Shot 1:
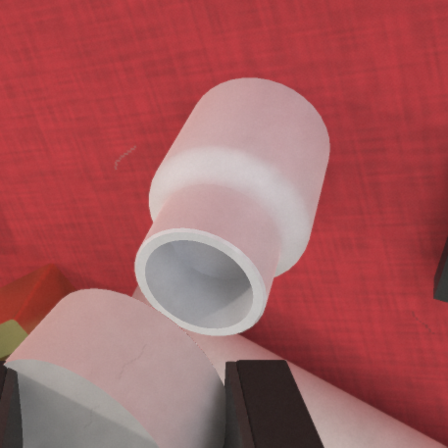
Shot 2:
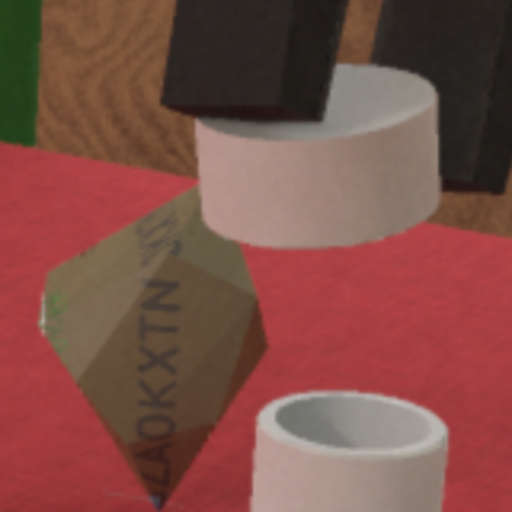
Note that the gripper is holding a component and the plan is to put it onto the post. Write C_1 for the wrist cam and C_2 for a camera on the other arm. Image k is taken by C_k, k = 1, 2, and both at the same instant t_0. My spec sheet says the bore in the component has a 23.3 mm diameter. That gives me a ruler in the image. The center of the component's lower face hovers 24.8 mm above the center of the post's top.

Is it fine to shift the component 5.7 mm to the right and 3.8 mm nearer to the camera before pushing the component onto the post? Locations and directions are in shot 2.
Not yet. Swing the component's tail end 7 degrees to the right and 6 degrees further from the camera, pivoting on its leading end. Then make that move, and push it straight on.
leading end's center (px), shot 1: [135, 374]
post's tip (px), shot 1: [197, 285]
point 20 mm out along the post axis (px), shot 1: [157, 383]
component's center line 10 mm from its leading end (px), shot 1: [93, 434]
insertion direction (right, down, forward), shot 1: [0.36, -0.44, 0.82]
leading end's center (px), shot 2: [320, 207]
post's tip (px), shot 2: [352, 422]
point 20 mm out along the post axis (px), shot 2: [366, 259]
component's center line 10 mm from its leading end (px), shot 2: [315, 125]
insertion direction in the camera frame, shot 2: [-0.02, 0.95, 0.32]
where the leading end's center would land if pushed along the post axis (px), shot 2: [305, 407]
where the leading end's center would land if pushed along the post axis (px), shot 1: [190, 251]
